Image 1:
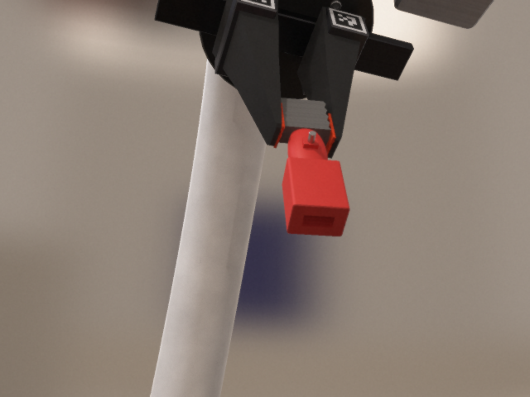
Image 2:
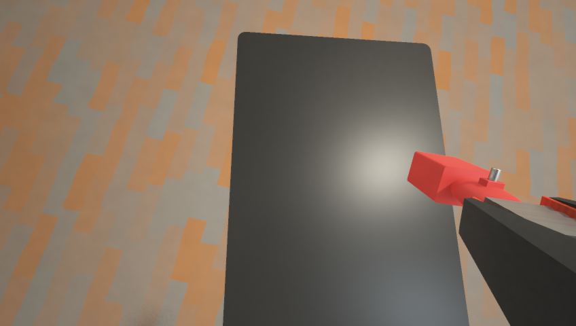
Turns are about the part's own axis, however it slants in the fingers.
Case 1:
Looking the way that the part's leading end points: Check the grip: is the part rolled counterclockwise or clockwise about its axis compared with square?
Clockwise
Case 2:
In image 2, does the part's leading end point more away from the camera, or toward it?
Away
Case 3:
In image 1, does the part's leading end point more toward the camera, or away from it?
Toward
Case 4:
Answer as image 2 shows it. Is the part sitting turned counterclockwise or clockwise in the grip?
Clockwise
